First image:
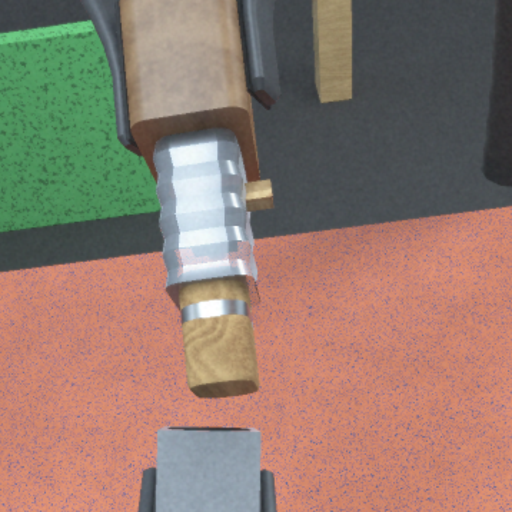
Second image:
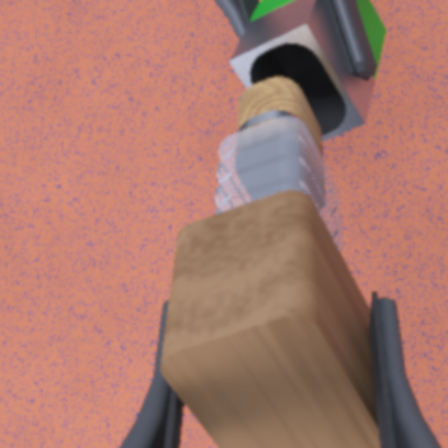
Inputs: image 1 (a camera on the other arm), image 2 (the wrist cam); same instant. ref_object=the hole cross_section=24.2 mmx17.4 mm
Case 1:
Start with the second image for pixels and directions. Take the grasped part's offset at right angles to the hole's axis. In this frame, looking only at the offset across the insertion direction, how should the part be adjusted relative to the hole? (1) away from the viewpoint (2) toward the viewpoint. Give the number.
2
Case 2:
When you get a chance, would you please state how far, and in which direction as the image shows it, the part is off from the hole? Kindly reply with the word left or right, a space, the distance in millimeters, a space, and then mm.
left 1.6 mm
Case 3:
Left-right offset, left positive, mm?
1.6 mm
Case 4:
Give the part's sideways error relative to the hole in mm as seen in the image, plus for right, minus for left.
-1.6 mm
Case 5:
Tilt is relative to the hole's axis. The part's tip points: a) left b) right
a
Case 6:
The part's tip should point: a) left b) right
b
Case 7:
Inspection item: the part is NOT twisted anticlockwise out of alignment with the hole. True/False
True
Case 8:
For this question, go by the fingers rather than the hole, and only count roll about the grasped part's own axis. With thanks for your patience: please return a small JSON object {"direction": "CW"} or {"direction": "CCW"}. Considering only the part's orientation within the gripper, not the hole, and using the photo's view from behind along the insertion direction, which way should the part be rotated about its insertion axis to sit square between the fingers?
{"direction": "CW"}
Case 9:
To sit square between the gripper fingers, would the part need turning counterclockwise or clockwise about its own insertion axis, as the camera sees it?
Clockwise
